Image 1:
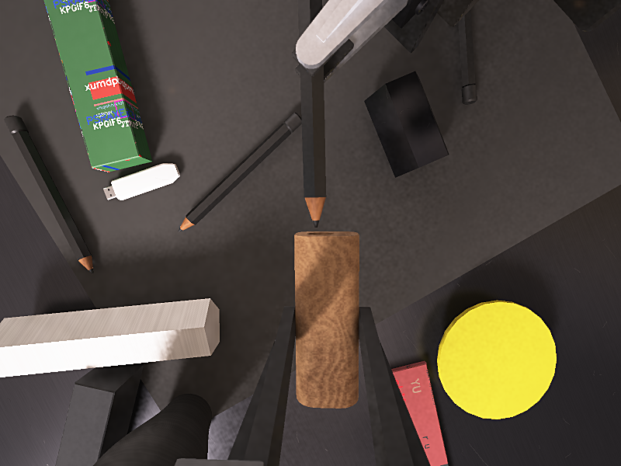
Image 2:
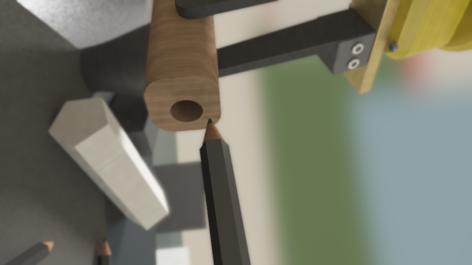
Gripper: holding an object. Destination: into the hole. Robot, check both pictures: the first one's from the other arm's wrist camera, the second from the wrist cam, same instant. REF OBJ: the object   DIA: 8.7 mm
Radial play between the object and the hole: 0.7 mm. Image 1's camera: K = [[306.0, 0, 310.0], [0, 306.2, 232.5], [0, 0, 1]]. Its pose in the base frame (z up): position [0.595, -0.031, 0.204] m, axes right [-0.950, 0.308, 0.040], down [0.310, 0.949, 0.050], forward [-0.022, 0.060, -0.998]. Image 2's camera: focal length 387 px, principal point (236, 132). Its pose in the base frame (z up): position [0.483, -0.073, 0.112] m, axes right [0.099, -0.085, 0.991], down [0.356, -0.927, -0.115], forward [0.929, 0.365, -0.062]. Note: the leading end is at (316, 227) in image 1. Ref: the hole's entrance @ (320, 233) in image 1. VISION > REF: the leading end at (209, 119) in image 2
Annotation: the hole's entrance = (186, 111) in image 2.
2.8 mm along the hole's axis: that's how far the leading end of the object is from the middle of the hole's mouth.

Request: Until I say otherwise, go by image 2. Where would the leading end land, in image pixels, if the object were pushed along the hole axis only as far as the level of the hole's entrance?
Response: (209, 112)
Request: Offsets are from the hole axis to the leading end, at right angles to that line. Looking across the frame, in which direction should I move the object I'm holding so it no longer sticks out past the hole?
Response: To the left.
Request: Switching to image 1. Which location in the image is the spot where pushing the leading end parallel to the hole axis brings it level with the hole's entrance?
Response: (316, 235)
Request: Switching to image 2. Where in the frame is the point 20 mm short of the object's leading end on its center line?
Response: (218, 174)
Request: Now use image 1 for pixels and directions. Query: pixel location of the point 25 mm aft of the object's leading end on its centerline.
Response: (314, 154)
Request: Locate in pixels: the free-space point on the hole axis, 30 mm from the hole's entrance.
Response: (320, 151)
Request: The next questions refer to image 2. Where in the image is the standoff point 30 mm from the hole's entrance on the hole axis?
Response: (186, 197)
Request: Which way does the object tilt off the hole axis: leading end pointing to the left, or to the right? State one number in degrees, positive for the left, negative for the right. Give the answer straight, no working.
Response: 4
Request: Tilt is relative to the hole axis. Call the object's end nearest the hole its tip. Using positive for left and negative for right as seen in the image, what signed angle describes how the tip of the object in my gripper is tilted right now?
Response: 4°
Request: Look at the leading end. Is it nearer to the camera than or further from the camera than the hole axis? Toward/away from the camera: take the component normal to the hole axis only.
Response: Further
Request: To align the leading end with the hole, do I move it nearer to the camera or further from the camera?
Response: Nearer
